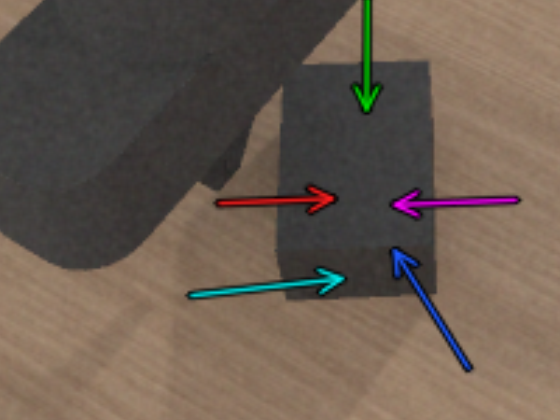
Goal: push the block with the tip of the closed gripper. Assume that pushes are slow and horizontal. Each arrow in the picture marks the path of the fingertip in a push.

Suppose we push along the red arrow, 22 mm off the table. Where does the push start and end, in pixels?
From (218, 203) to (332, 198)

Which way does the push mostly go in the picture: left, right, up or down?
right

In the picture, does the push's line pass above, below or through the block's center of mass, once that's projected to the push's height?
Below it

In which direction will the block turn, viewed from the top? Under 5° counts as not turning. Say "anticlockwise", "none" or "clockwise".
anticlockwise
